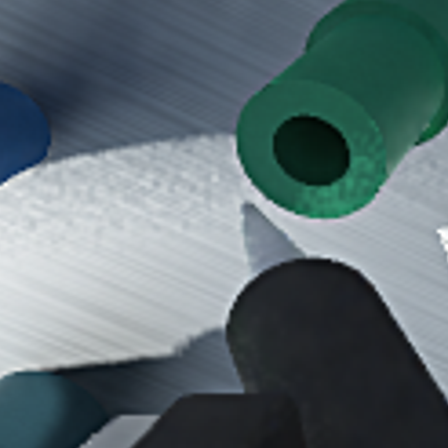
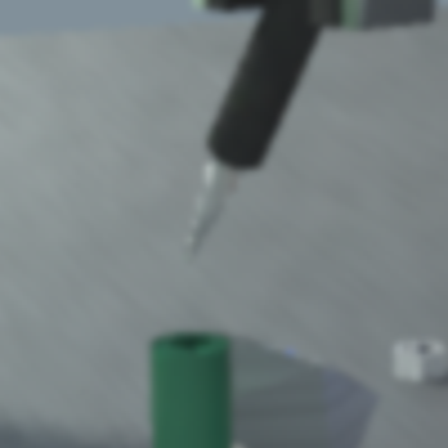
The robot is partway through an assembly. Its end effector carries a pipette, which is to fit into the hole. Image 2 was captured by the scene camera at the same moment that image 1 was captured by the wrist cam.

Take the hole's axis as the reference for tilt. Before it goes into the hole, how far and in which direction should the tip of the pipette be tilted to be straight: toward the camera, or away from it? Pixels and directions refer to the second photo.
22° toward the camera
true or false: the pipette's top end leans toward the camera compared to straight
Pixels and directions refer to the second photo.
true
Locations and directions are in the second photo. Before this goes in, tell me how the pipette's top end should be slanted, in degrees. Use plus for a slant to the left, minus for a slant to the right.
+20°
